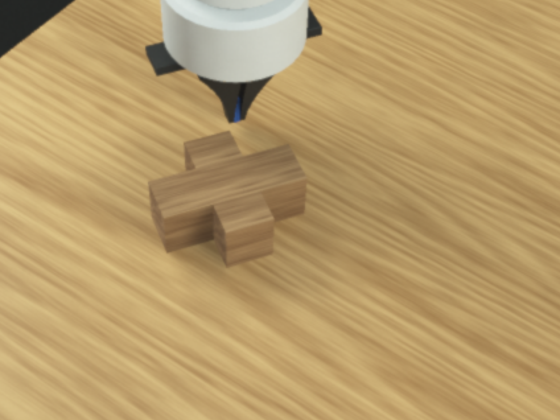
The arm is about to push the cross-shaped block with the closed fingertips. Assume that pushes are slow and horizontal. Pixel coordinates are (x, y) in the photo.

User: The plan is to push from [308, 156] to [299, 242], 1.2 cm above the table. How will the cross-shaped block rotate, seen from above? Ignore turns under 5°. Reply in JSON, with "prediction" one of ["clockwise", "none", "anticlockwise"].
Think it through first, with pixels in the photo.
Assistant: In the photo, it goes mostly down.
The center of mass is at [228, 198].
The push's line passes right of the center of mass.
Pushing down, right of the center of mass, turns it clockwise.
Answer: {"prediction": "clockwise"}
